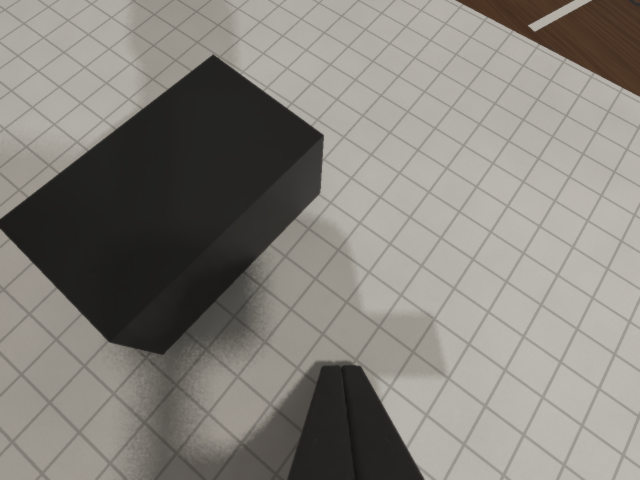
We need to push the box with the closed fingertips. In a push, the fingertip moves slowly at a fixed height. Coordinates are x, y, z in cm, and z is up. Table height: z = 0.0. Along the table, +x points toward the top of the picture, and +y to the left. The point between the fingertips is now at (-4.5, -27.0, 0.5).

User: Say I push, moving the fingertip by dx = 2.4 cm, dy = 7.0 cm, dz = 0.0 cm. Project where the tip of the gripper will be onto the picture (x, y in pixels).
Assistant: (124, 294)

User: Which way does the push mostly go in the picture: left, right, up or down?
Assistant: left

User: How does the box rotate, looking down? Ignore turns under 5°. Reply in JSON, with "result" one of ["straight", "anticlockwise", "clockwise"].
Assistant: {"result": "clockwise"}

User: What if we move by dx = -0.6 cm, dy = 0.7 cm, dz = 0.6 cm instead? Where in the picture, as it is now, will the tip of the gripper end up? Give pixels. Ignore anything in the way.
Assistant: (318, 396)

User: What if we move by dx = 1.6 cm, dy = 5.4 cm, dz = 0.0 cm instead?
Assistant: (171, 321)
